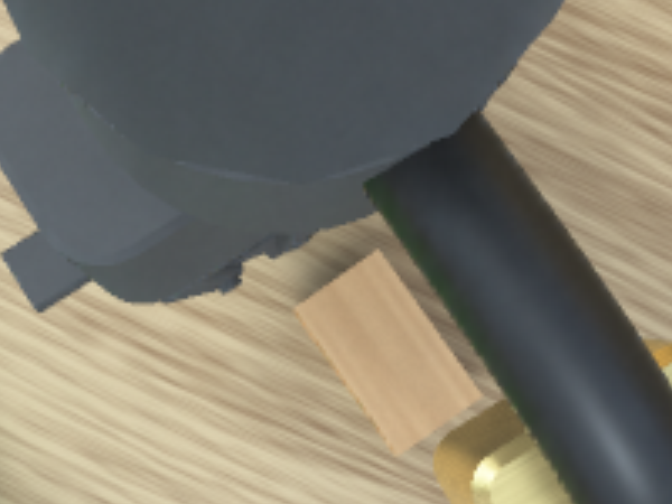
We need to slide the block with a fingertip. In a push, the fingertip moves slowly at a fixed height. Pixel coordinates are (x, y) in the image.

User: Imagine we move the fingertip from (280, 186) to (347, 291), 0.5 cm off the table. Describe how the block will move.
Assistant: It slides along with almost no turn.
